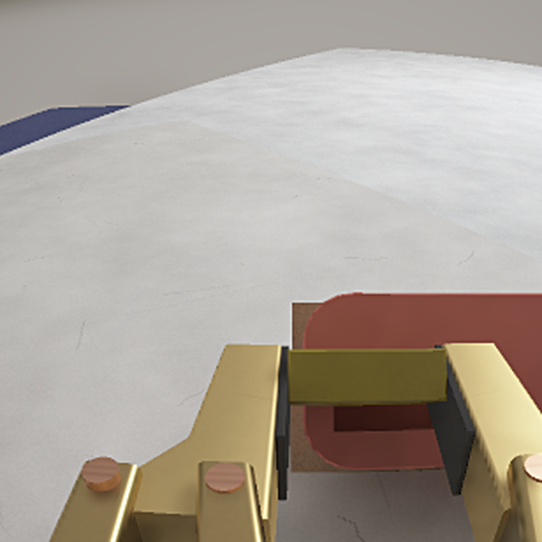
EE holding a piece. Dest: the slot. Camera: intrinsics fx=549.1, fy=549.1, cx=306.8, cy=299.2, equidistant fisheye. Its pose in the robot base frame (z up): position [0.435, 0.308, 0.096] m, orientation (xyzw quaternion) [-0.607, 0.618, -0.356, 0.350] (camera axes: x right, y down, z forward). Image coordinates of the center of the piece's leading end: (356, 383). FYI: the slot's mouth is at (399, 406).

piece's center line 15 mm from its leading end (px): (364, 378)
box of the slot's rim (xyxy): [332, 381, 463, 431]
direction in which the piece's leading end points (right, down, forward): [0.00, 0.21, 0.98]
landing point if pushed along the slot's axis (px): (355, 384)
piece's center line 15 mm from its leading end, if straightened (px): (364, 378)
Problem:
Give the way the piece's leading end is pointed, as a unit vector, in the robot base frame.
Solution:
[0.74, -0.01, -0.67]
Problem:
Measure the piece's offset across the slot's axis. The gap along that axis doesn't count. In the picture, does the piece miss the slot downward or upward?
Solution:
It misses upward in the picture.
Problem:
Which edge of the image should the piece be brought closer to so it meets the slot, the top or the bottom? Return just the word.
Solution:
bottom
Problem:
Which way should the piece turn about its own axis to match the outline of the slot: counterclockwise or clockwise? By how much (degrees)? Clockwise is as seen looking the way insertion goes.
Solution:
0°
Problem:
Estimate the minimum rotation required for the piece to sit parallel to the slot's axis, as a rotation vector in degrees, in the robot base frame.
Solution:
[0, 0, 0]
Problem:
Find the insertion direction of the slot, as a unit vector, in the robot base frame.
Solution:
[0.74, -0.01, -0.67]
